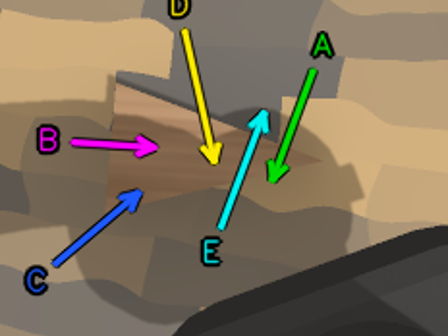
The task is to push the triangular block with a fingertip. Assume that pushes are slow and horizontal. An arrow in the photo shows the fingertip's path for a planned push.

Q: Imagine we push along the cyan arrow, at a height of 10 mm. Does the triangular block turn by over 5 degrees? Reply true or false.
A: true
